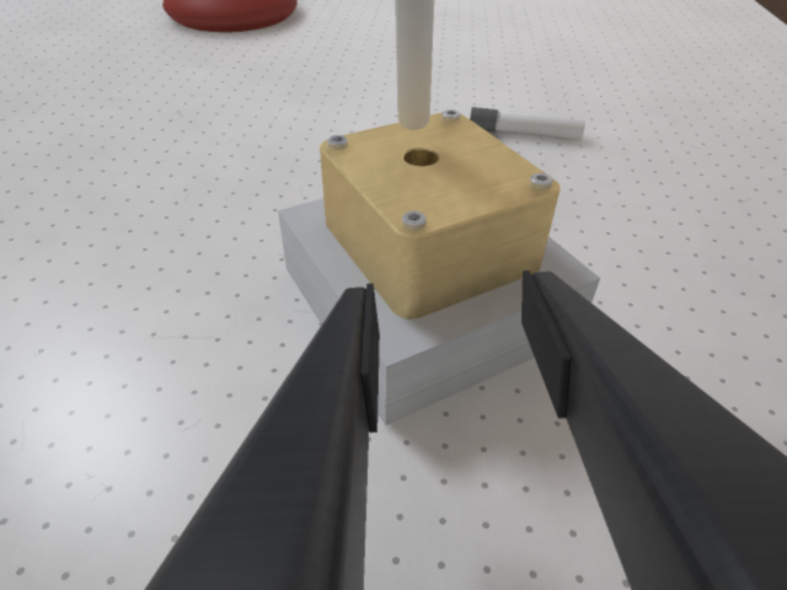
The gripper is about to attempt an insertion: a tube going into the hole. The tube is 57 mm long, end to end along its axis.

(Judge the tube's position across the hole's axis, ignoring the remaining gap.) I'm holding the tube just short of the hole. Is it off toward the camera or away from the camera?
It's off away from the camera.
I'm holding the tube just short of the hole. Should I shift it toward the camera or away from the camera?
I should shift it toward the camera.
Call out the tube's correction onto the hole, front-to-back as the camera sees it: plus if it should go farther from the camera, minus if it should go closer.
-7 mm
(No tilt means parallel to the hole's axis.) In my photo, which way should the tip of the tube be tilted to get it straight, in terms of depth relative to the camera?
Toward the camera
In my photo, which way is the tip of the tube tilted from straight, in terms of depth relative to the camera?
Away from the camera
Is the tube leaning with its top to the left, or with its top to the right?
Top to the left
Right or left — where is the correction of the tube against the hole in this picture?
Right
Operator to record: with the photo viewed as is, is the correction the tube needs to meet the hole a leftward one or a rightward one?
Rightward
